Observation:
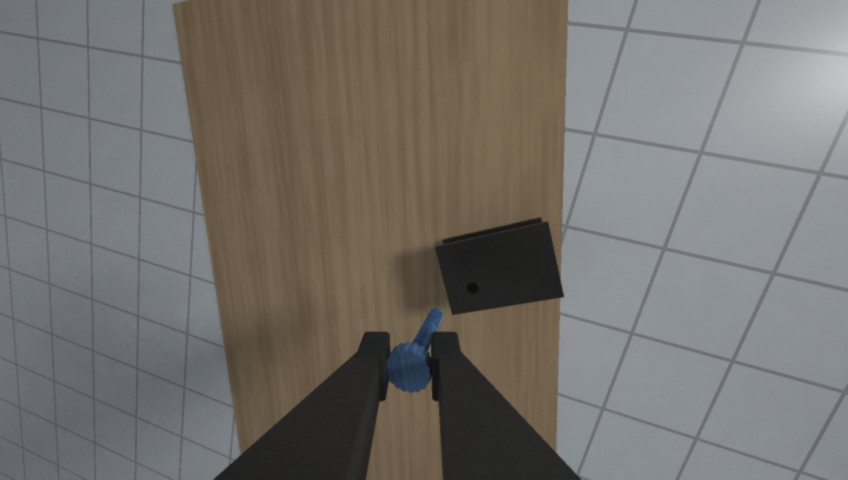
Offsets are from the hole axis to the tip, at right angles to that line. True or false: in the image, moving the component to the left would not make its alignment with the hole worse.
False
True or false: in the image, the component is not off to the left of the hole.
False
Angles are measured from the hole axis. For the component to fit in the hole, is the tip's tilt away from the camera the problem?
No
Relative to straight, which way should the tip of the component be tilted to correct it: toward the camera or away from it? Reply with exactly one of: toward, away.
away
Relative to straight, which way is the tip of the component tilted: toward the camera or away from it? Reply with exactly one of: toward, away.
toward
